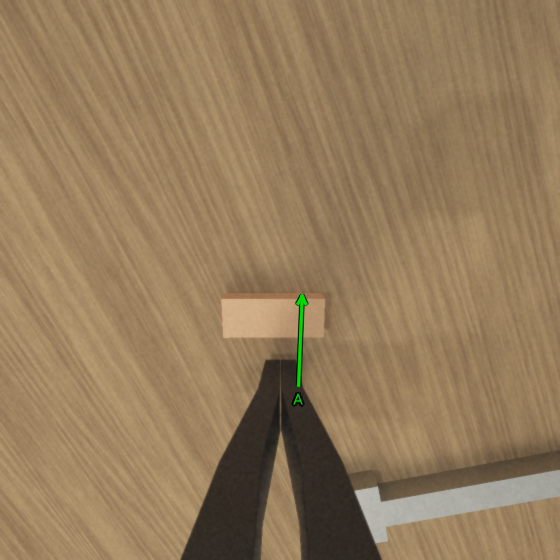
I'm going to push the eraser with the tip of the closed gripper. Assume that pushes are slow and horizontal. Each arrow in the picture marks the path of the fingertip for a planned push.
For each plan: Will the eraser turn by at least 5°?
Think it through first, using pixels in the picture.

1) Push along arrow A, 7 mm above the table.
Center of mass: (273, 314)
Path: (298, 385) to (302, 295)
Looking along the push, its line passes 15 mm right of the center of mass.
Pushing on the right turns it counterclockwise.
Answer: Yes
